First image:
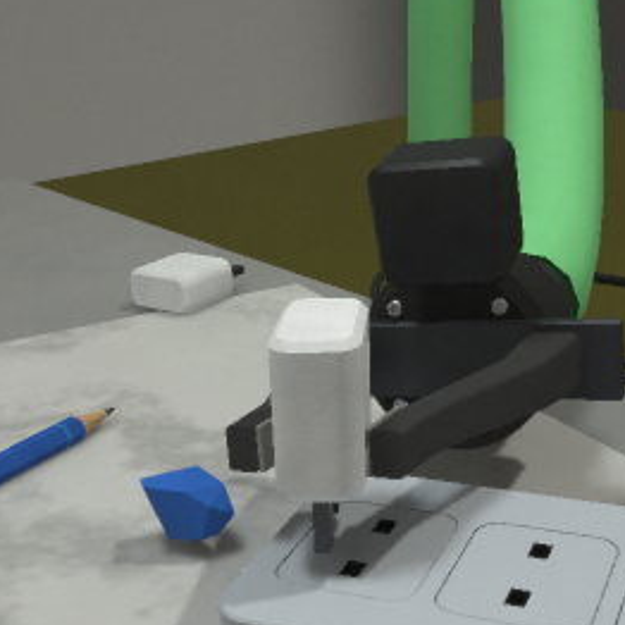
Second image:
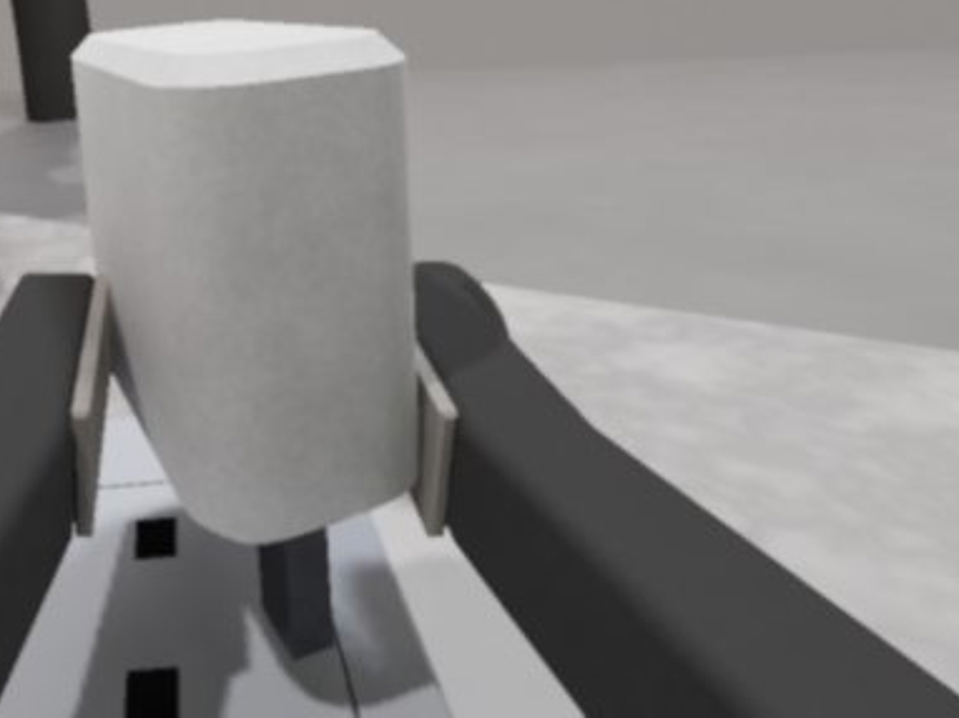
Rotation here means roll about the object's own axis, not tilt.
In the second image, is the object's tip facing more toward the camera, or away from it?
away
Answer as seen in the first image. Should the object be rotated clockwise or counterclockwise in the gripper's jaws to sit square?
clockwise
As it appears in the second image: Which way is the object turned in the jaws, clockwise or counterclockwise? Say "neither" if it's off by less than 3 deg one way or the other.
counterclockwise
